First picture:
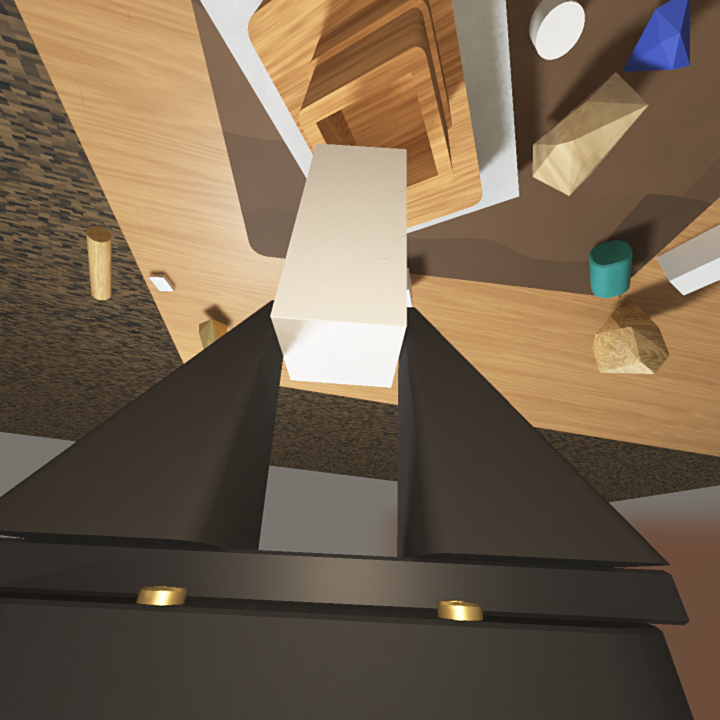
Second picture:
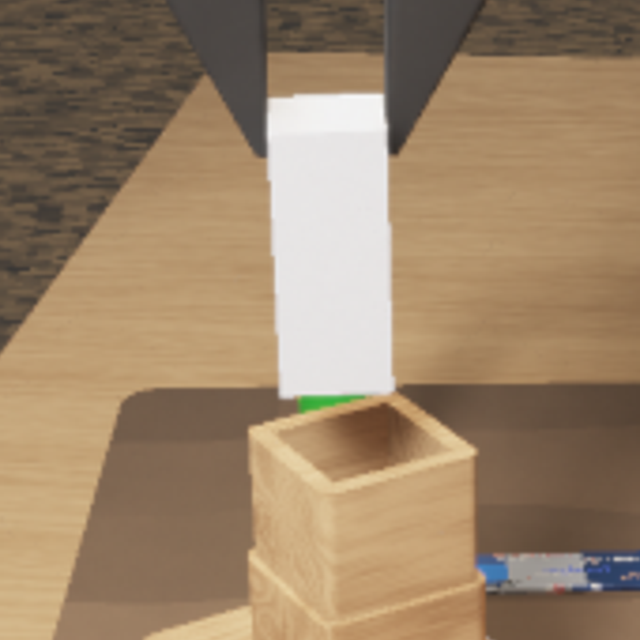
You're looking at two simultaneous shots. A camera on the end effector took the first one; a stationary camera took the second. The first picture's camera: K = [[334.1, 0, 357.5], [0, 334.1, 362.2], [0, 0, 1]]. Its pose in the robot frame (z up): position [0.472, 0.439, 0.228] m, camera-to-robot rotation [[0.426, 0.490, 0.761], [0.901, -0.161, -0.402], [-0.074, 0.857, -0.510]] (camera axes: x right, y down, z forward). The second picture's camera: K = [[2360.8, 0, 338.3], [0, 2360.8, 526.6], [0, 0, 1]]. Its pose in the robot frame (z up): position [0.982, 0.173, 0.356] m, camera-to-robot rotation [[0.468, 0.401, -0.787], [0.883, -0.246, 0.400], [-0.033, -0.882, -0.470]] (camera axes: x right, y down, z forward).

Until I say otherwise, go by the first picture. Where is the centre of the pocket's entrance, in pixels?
x=380, y=150
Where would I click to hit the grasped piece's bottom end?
x=359, y=189
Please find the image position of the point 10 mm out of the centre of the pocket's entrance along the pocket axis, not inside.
x=378, y=166
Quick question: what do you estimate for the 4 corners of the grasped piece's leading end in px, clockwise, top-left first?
x=316, y=143, x=406, y=149, x=395, y=226, x=322, y=221
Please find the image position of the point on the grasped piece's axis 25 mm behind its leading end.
x=353, y=241
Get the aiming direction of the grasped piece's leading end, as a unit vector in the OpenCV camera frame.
[0.07, -0.86, 0.51]
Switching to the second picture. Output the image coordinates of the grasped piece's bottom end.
x=335, y=372
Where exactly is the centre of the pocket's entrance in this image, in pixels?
x=361, y=441
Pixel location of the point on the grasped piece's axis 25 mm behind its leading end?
x=332, y=273
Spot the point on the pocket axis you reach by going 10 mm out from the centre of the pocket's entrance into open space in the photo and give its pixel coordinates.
x=359, y=403
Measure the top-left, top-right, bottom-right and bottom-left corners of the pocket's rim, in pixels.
x=271, y=431, x=387, y=402, x=452, y=450, x=333, y=483
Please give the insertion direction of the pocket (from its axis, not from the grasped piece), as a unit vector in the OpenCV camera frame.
[0.03, 0.88, 0.47]
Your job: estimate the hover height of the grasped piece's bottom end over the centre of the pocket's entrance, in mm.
20
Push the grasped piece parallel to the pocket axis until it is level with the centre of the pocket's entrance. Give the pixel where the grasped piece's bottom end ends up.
x=338, y=446
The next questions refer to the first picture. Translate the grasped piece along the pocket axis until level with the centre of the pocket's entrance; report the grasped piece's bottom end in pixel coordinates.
x=363, y=156
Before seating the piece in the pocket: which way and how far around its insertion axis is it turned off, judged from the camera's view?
clockwise 27°
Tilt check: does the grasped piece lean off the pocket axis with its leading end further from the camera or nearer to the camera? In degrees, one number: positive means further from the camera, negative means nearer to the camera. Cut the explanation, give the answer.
0
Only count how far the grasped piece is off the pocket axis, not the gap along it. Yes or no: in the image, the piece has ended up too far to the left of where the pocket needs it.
Yes
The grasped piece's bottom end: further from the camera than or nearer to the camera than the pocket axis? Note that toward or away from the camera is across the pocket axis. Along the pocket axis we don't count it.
Further
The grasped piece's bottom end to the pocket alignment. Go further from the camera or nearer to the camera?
Nearer
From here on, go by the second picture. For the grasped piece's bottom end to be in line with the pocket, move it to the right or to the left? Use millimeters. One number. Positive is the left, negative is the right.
-6
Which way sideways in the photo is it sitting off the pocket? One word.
left
